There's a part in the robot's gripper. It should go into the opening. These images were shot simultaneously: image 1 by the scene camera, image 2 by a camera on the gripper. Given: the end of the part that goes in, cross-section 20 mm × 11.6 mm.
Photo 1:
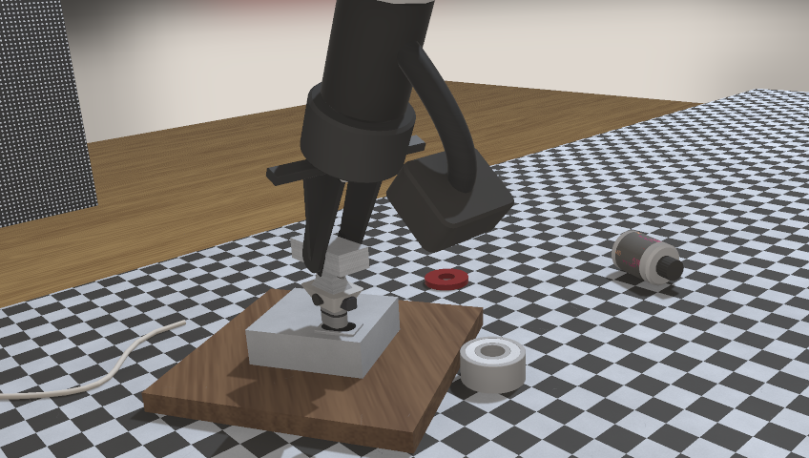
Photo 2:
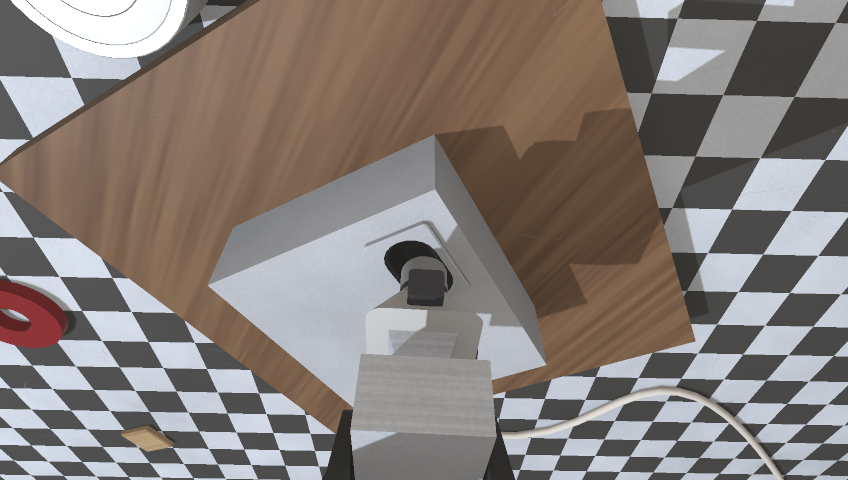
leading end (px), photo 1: (334, 322)
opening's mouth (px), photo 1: (338, 326)
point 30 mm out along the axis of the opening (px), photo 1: (334, 281)
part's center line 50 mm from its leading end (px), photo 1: (328, 246)
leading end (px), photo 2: (423, 282)
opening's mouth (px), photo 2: (419, 271)
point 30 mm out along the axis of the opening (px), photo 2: (417, 371)
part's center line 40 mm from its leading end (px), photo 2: (418, 430)
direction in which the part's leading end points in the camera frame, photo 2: [0.02, -0.68, 0.73]
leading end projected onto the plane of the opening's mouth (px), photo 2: (423, 277)
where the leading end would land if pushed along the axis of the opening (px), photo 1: (335, 325)

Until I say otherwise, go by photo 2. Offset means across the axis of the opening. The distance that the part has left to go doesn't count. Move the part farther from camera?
No

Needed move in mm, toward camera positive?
2.3 mm

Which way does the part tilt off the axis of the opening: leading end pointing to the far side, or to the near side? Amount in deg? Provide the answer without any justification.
near side, 1.0 deg

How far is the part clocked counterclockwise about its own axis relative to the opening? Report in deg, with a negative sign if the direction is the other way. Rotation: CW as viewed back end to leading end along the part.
-31.1

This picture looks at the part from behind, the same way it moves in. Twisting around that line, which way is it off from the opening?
Clockwise.

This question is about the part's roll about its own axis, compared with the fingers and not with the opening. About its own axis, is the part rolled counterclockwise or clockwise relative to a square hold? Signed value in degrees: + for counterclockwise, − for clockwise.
0.0
